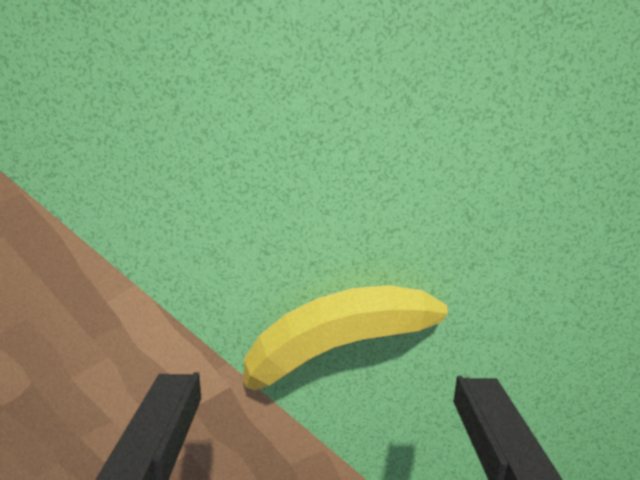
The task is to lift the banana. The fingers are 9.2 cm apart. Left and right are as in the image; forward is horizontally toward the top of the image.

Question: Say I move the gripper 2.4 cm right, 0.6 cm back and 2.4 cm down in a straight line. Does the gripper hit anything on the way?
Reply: No
